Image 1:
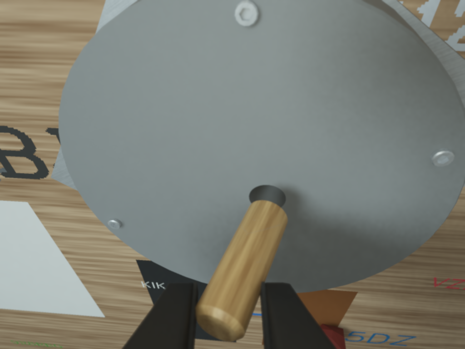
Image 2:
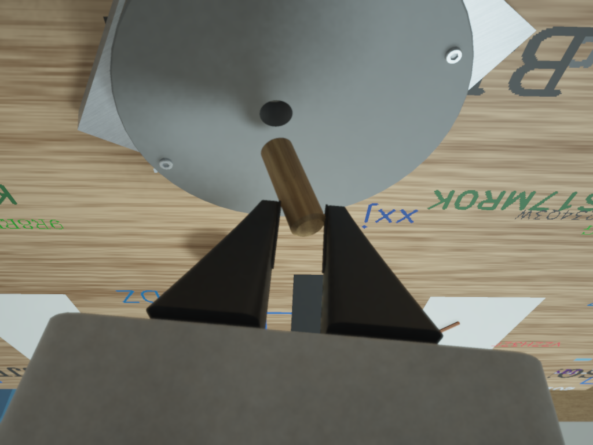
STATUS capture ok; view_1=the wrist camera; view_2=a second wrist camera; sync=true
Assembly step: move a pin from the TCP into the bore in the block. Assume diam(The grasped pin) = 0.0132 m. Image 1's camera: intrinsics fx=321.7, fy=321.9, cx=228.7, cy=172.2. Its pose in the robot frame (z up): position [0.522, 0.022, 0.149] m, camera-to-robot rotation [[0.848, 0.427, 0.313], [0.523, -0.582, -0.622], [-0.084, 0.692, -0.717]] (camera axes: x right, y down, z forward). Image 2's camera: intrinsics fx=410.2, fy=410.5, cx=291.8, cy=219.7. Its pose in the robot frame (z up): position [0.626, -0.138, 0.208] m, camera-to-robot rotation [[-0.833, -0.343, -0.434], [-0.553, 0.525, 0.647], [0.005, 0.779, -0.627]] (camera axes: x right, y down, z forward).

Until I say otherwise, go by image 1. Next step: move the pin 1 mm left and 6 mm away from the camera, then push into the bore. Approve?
No. Swing the pin's back end 14 degrees right and 3 degrees away from the camera, pivoting on its tip. Then make that move, and push it straight in.
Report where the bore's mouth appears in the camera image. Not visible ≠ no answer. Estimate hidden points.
(267, 198)
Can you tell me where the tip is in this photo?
(268, 213)
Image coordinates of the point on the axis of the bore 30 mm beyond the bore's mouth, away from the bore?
(260, 270)
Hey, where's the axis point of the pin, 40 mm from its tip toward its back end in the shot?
(216, 327)
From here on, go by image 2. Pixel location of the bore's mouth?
(276, 113)
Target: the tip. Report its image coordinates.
(275, 147)
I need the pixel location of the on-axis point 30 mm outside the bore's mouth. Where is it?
(280, 167)
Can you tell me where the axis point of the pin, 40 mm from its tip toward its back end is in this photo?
(309, 227)
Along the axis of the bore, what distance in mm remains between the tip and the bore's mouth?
13 mm
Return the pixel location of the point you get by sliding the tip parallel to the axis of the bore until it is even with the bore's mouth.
(274, 126)
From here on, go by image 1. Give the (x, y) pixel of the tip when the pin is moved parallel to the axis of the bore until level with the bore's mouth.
(271, 186)
